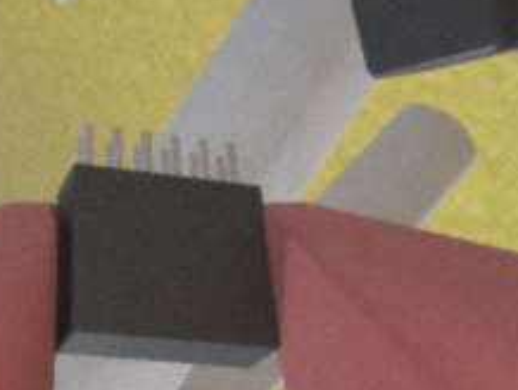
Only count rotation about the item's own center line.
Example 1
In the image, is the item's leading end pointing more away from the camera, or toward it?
away

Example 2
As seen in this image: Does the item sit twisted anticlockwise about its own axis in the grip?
no
